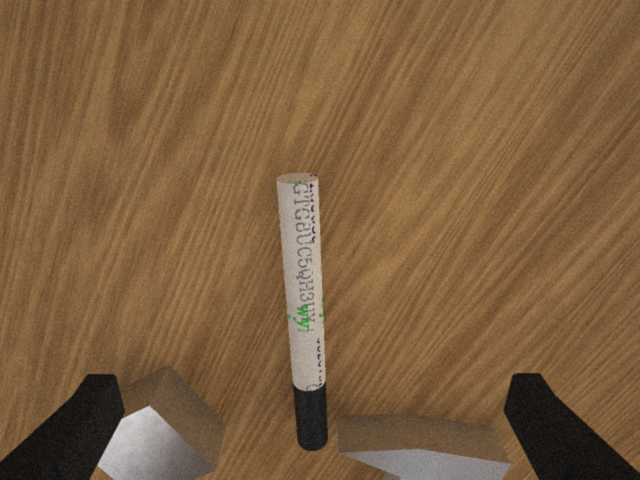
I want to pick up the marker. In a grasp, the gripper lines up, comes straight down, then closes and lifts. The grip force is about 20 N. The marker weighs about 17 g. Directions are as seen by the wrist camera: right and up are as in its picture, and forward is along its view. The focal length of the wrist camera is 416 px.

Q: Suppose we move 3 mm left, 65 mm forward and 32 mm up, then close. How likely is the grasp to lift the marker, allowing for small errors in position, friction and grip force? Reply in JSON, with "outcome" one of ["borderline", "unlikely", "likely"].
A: {"outcome": "likely"}

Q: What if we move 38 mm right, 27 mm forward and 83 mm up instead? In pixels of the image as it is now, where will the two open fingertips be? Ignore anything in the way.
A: (276, 113) and (586, 114)

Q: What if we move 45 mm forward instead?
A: (178, 349) and (453, 348)

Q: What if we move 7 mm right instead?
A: (146, 395) and (531, 394)

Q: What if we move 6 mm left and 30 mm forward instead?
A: (146, 360) and (449, 360)
